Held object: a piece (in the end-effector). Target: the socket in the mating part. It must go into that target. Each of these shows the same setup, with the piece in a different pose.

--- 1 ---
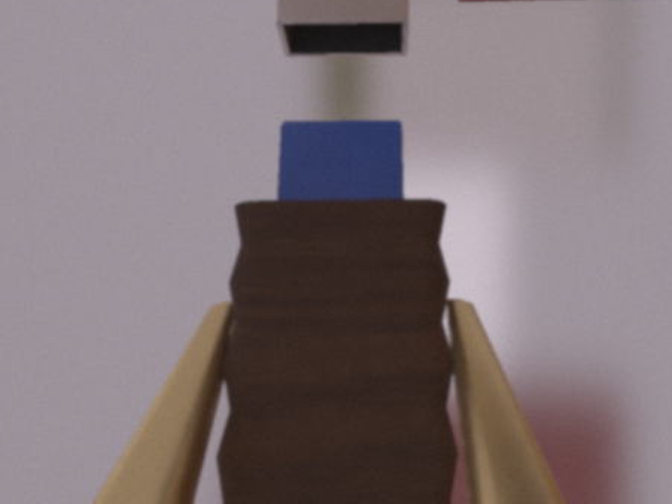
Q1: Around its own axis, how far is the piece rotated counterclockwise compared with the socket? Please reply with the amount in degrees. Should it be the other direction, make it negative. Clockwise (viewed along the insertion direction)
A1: 0

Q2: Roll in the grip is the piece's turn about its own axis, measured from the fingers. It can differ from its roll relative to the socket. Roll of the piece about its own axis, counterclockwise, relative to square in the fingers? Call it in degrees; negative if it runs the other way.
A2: 0

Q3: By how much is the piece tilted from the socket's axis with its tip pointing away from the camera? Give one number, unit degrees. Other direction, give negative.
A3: 0
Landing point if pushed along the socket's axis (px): [344, 38]

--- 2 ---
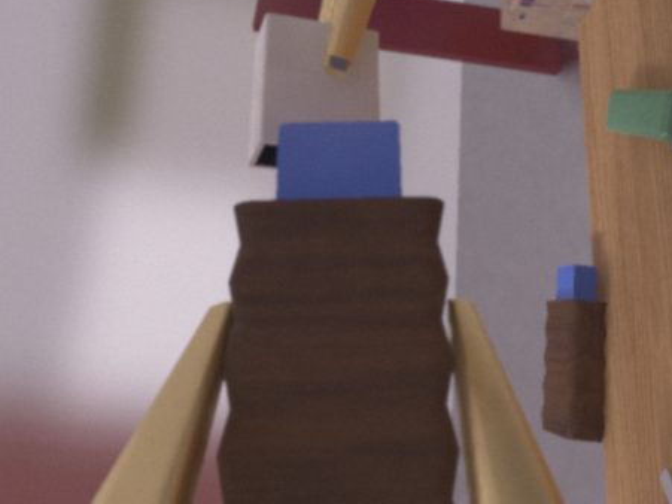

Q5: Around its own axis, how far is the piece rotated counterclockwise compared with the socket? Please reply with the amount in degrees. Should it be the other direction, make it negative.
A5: 20

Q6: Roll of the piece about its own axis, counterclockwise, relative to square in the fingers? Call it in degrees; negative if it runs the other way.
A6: 0

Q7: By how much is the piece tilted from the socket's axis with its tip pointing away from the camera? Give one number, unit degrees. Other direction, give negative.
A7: 0
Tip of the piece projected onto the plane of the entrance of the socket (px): [341, 128]

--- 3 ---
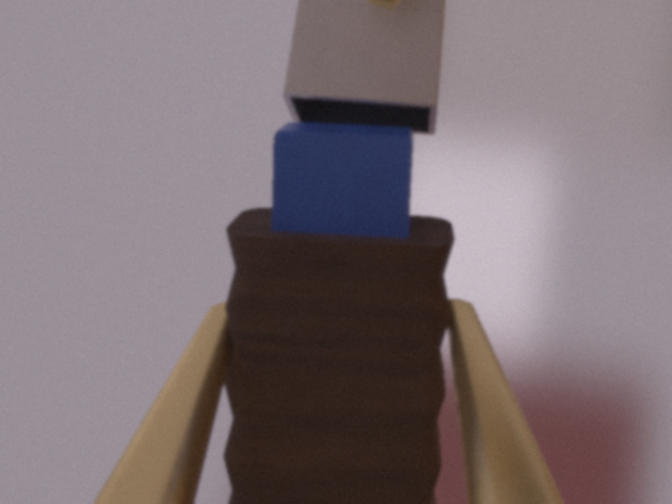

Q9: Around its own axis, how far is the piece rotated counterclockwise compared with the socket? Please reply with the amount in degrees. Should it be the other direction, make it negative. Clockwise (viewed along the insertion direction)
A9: -2

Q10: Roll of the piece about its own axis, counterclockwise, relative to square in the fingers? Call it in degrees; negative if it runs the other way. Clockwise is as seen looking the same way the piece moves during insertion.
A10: 3

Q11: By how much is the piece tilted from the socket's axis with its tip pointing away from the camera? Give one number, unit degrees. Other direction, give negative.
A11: -28
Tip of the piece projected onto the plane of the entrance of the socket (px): [349, 104]

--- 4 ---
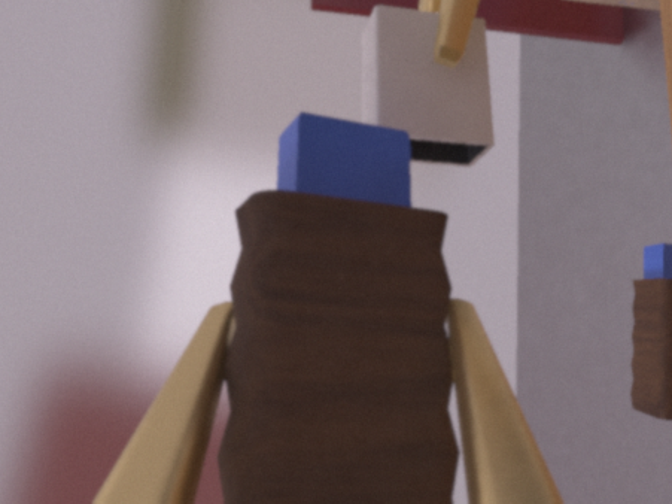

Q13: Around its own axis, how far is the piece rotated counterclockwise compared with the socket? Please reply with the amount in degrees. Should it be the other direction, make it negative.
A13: -11

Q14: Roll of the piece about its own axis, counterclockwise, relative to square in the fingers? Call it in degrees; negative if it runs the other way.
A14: -26

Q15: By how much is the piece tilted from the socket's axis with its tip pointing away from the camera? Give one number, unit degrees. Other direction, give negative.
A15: 0
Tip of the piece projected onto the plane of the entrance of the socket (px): [344, 118]

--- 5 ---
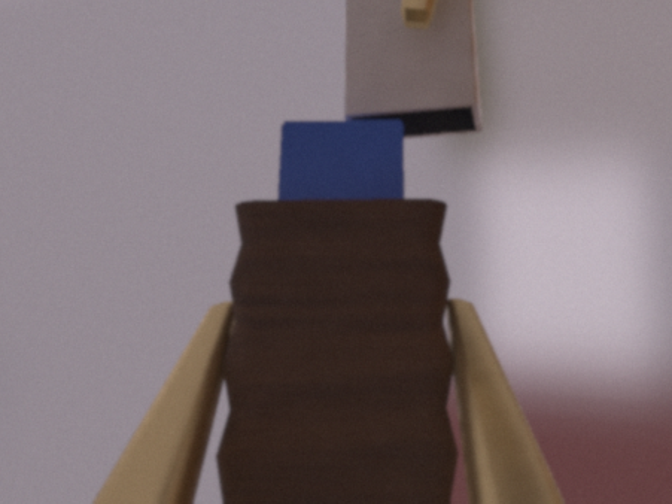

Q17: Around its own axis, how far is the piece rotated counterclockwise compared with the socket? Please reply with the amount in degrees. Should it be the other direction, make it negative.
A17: -11

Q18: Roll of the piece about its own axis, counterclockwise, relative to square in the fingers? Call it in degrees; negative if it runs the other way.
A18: 0

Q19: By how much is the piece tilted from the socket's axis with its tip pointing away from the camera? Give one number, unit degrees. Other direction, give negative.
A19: 0
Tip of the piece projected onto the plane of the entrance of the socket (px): [344, 115]

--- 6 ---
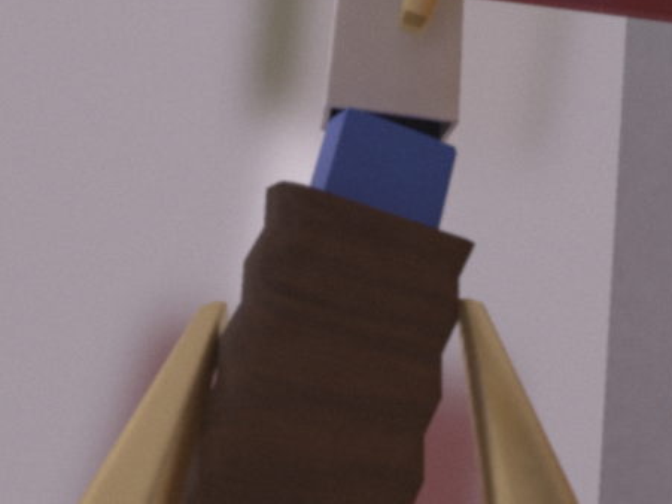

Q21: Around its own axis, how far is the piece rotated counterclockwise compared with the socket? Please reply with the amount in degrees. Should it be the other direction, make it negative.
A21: -15

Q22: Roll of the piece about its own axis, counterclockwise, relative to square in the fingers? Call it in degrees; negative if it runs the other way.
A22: -23

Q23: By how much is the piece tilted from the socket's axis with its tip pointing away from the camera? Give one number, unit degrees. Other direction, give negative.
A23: -4
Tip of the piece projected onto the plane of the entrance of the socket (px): [394, 112]

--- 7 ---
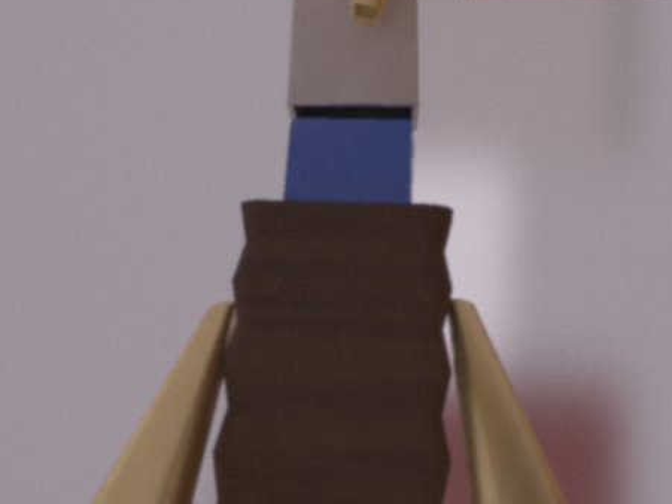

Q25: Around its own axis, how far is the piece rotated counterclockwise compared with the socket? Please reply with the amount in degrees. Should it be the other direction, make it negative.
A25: 3

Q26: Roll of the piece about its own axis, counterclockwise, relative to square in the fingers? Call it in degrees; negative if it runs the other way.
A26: 4

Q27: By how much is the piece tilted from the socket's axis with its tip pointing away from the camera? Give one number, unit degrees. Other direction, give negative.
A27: -2
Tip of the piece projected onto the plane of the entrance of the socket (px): [355, 101]

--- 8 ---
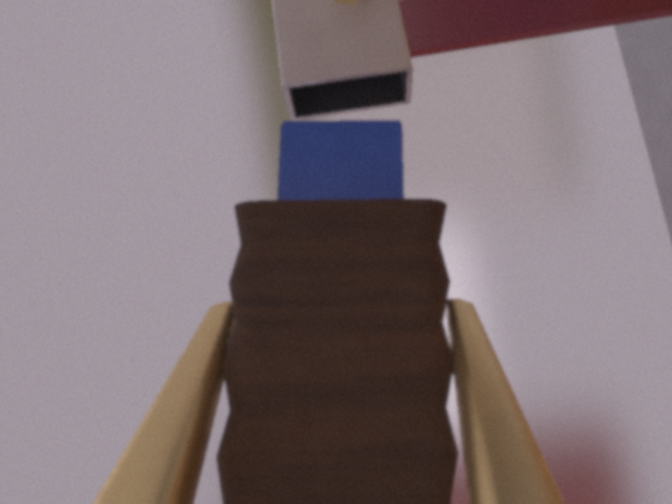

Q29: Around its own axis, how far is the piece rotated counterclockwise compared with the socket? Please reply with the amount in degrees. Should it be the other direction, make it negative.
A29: 1

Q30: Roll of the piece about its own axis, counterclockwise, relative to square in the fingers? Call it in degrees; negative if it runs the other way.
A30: 0

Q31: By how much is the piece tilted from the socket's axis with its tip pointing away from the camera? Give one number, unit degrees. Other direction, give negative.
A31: -5
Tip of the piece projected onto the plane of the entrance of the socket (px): [335, 85]
